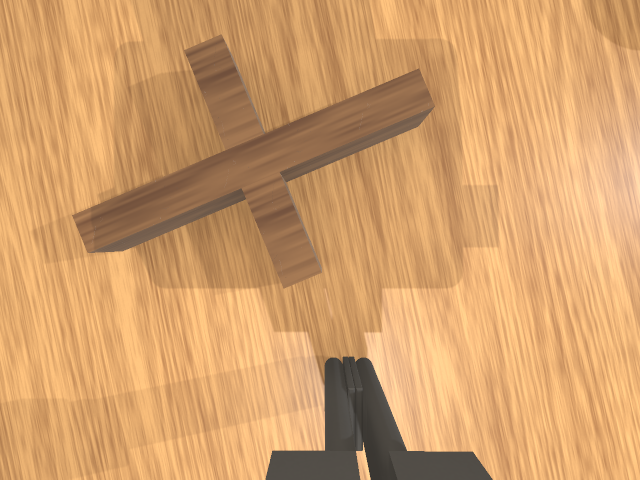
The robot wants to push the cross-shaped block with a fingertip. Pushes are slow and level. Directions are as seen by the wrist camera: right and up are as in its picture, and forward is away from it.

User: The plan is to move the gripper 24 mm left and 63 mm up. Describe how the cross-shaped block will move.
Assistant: It slides along with almost no turn.
